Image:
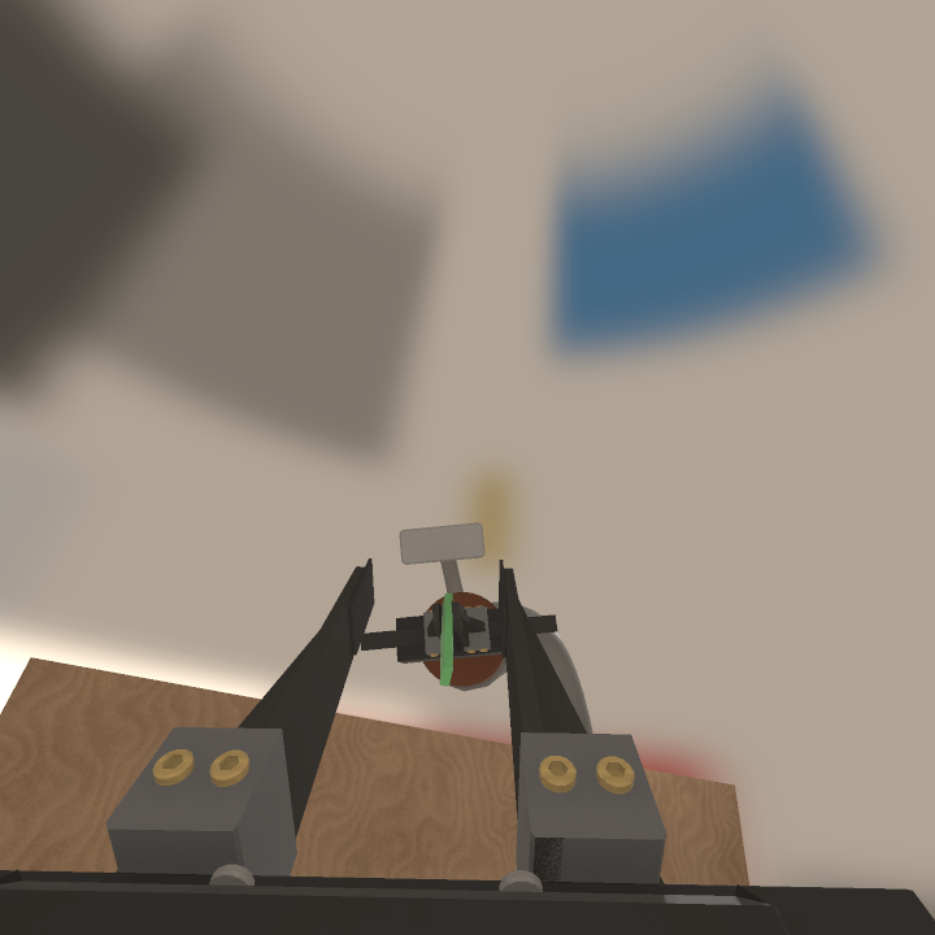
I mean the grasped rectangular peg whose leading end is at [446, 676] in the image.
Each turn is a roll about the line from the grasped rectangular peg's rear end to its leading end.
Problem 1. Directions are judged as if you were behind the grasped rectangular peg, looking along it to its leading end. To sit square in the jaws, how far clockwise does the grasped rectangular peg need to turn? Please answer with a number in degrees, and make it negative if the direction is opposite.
18

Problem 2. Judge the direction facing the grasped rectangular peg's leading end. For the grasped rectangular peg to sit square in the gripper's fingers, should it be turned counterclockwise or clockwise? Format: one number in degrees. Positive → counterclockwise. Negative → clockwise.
18

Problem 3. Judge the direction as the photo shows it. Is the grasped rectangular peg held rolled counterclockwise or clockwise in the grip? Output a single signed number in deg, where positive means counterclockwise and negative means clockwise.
-18
